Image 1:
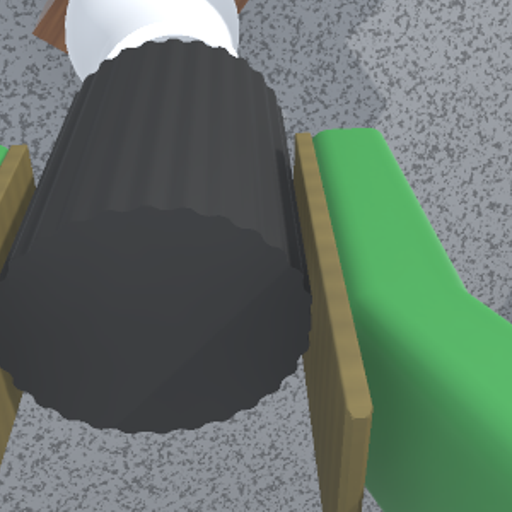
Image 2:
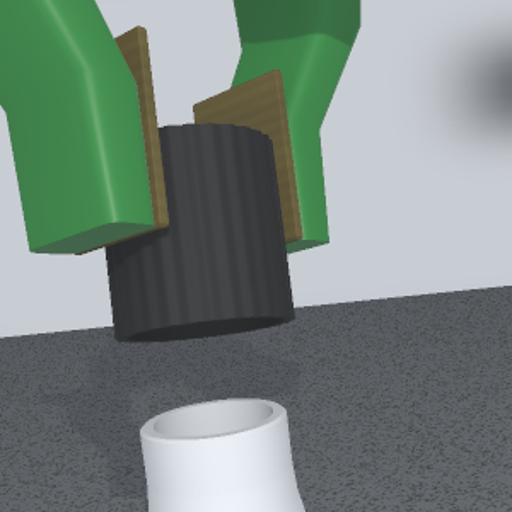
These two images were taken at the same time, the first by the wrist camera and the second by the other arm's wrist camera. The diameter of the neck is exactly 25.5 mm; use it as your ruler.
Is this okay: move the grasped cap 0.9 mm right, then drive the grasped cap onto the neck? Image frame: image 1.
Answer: Not yet. Tilt the grasped cap's tail end 12° right and 8° towards the camera, pivoting on its leading end. Then make that move, and guide it straight on.

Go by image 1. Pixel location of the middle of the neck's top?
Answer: (173, 94)

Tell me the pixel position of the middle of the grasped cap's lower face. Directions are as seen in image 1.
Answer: (177, 133)

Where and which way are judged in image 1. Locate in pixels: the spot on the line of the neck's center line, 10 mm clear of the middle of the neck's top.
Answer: (180, 117)

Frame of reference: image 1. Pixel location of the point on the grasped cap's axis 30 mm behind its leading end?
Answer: (157, 315)

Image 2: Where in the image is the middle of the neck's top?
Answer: (213, 417)

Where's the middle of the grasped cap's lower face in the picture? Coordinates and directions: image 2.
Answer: (206, 329)

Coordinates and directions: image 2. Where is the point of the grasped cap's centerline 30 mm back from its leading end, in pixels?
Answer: (186, 161)

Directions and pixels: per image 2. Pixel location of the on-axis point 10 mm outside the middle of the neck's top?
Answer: (206, 362)

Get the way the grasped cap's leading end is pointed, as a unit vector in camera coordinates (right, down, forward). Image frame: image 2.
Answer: [0.13, 0.99, -0.10]

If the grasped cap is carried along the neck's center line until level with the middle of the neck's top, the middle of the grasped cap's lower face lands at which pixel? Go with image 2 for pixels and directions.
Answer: (217, 416)

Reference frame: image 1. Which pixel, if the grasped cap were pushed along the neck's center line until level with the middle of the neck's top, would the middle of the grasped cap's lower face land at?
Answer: (167, 94)
